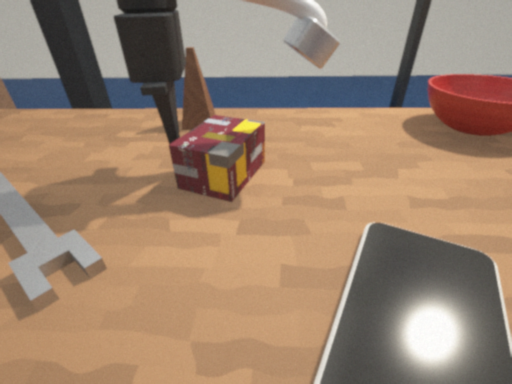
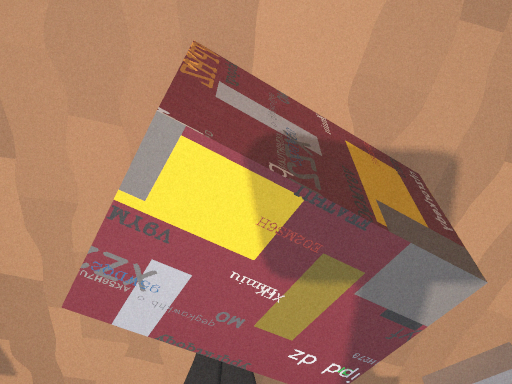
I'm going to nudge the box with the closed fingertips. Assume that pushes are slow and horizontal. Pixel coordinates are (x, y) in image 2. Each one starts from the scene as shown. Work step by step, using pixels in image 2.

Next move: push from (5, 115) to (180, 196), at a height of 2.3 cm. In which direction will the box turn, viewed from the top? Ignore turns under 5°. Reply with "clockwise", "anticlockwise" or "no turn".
Center of mass: (266, 230)
The line of the push goes through the center of mass.
That leaves almost no lever to turn it.
Answer: no turn

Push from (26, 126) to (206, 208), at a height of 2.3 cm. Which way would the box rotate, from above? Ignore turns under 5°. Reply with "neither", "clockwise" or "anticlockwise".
Center of mass: (266, 230)
The line of the push goes through the center of mass.
That leaves almost no lever to turn it.
Answer: neither

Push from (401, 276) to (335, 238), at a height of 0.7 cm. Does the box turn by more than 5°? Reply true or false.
Center of mass: (266, 230)
The line of the push goes through the center of mass.
That leaves almost no lever to turn it.
Answer: false
